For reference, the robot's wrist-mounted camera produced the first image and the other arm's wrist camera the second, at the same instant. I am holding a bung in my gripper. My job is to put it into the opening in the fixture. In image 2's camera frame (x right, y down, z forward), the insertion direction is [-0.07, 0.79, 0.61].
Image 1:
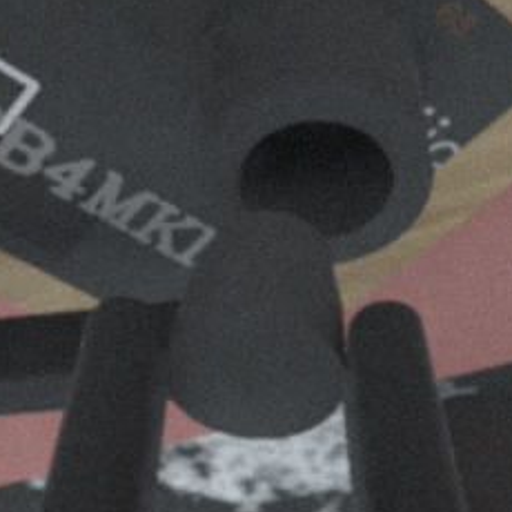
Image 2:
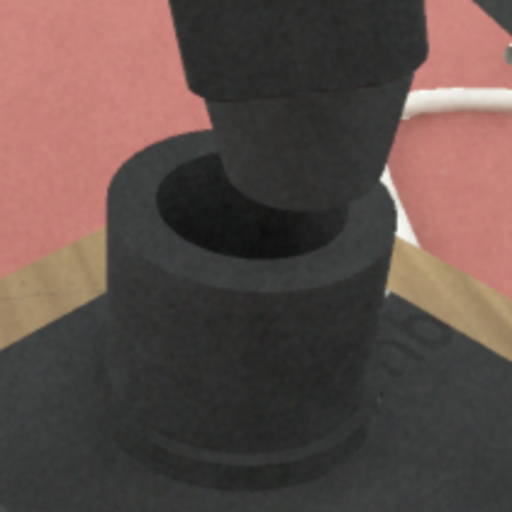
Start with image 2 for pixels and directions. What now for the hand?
Tilt the bung's tail end 5° right and 5° to the far side, pivoting on its leading end. Move the bung 5.7 mm left and 7.2 mm to the far side. Then push it straight in.

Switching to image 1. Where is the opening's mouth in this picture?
(315, 183)

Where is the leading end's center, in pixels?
(269, 259)

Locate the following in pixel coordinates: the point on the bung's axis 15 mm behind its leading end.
(260, 325)

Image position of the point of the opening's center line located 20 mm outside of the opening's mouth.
(319, 274)

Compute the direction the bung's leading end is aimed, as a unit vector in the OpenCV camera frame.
[0.08, -0.68, 0.73]

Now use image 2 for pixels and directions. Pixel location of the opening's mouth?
(252, 201)

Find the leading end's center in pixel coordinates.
(304, 160)

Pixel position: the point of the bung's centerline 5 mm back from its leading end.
(304, 125)

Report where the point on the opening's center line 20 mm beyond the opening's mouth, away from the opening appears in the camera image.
(265, 61)

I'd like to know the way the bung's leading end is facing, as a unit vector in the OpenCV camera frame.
[0.03, 0.74, 0.67]

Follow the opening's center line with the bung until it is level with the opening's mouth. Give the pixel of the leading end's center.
(294, 239)

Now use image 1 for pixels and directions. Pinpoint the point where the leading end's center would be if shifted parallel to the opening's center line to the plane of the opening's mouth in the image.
(269, 209)

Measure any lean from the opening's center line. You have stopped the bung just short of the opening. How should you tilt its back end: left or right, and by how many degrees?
Right, 5°

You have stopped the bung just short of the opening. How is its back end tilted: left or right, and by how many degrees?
Left, 5°
